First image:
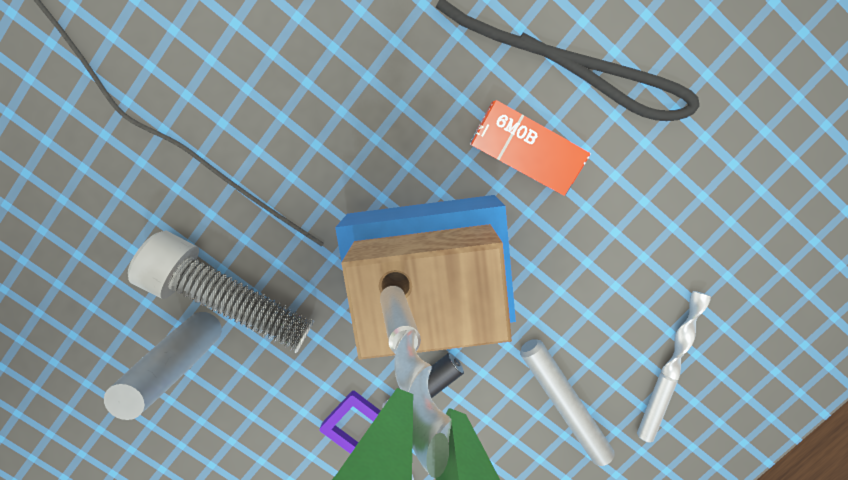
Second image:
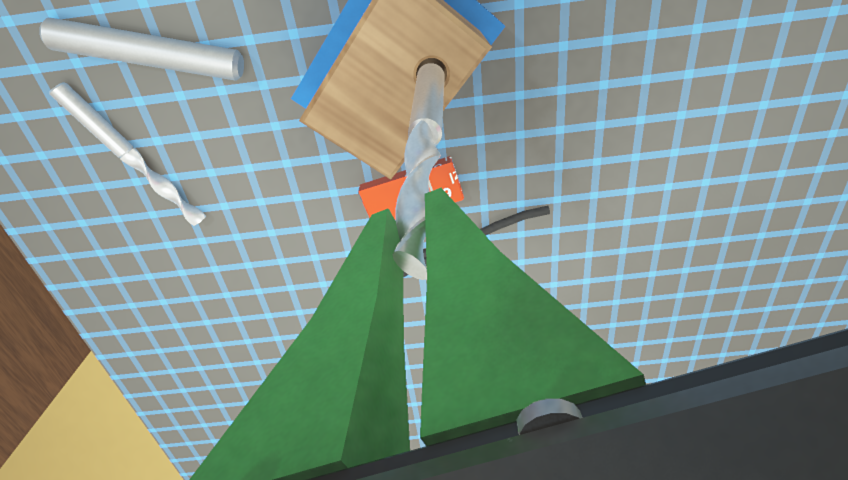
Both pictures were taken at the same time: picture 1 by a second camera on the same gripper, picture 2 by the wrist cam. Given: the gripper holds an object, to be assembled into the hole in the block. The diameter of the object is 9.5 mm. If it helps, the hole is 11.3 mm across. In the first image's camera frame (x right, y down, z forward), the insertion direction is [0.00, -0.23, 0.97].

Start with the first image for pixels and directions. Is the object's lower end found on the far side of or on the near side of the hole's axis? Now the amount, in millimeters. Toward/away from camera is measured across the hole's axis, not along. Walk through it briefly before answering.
The first image: leading end at (392, 297), hole at (395, 286)
The second image: leading end at (431, 75), hole at (431, 74)
Let g be the gap along the axis, d the offset away from the first image's camera, and s the offset to the right in the first image
s ≈ -0.4 mm
In the first image it looks 4.3 mm out along the axis: 0.34 g + 0.94 d = 4.3
In the second image it looks 0.4 mm out along the axis: 0.24 g - 0.87 d + 0.42 s = 0.4
Solving: g = 8.2 mm, d = 1.6 mm
=> Far side, 1.6 mm

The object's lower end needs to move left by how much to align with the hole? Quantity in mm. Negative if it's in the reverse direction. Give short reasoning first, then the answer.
Leading end at (392, 297), hole at (395, 286)
Gap along the axis ≈ 8.1 mm
Pushed straight in, it lands at (393, 289)
Its miss has a component of 1.1 px left
Scale that way ≈ 2.52 px/mm
Offset = 1.1 / 2.52 = 0.4 mm
=> -0.4

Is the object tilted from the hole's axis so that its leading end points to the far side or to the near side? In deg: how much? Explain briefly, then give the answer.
Leading end at (392, 297)
50 mm back along its center line: (408, 354)
If it were straight, that would be at (380, 362)
The difference has a component of 11.6 px to the near side
At about 3.3 px/mm, that's 11.6 / 3.3 = 3.5 mm
Its rear end leans asin(3.5 / 50) = 4° that way, so its leading end points to the far side
=> Far side, 4°

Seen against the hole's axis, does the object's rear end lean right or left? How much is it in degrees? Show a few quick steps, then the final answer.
Leading end at (392, 297)
50 mm back along its center line: (408, 354)
If it were straight, that would be at (380, 362)
The difference has a component of 26.6 px right
At about 3.61 px/mm, that's 26.6 / 3.61 = 7.4 mm
Its rear end leans asin(7.4 / 50) = 9° that way, so its leading end points left
=> Right, 9°

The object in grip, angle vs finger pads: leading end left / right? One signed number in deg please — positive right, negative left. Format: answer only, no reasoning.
-7
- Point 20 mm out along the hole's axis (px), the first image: (392, 305)
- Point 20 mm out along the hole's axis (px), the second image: (434, 89)
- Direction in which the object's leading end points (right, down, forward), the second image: [0.05, -0.65, 0.76]
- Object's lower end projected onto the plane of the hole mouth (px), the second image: (430, 70)
